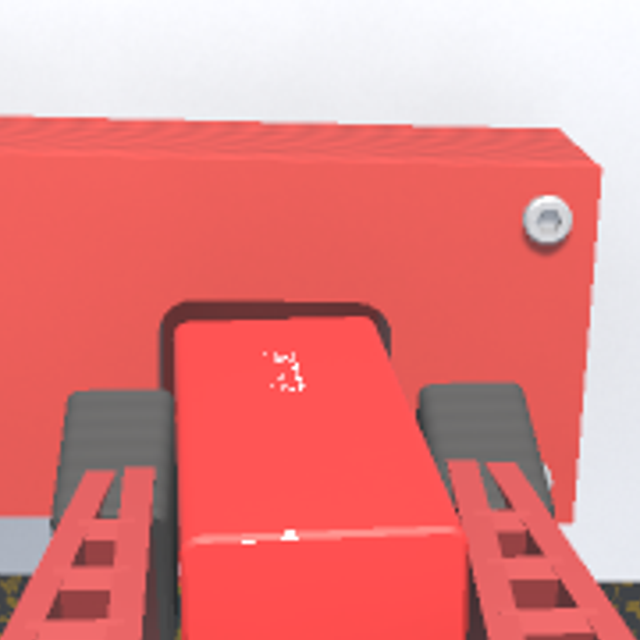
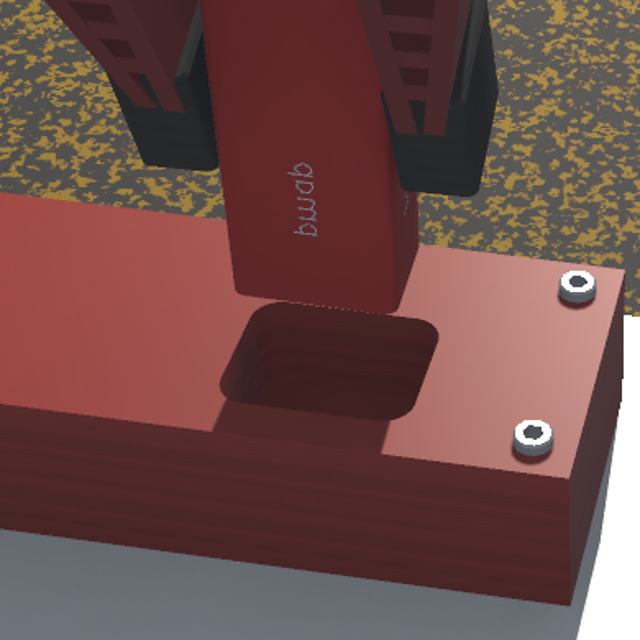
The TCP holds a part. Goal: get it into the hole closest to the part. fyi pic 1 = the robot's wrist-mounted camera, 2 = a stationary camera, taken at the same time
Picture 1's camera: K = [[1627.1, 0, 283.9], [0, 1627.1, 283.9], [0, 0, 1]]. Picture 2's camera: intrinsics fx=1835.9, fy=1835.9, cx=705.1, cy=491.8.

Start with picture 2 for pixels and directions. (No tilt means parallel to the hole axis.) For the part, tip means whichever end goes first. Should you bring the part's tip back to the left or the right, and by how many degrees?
The right, 2°

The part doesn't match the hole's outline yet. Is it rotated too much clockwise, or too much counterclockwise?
It's rotated too much counterclockwise.

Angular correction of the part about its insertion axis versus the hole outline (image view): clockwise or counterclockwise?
clockwise

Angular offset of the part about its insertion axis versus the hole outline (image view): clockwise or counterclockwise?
counterclockwise

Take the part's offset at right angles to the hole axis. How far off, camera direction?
4 mm too far from the camera.

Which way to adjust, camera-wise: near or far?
Near.

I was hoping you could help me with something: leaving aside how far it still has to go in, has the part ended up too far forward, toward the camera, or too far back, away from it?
back

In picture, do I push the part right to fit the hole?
No
